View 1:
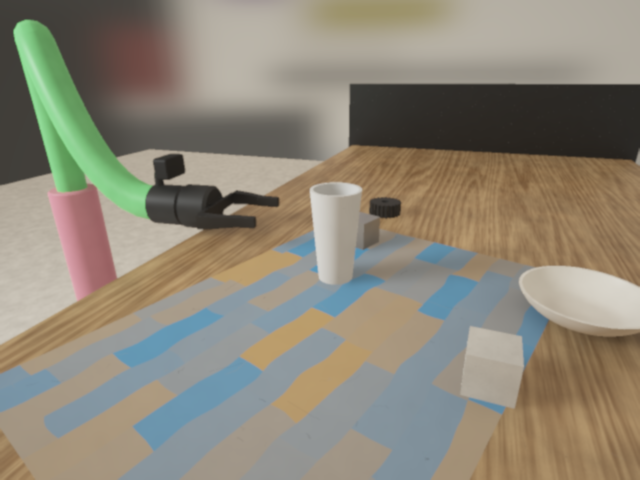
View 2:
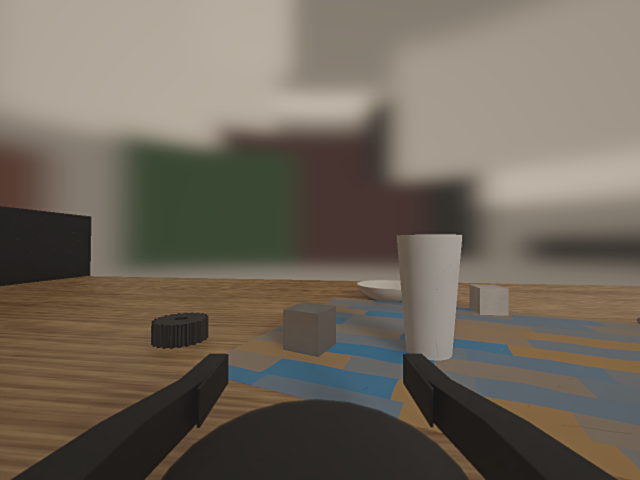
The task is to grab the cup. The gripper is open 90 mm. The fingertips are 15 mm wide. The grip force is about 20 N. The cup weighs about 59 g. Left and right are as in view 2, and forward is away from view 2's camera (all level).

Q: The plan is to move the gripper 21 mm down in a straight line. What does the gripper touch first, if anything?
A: The table
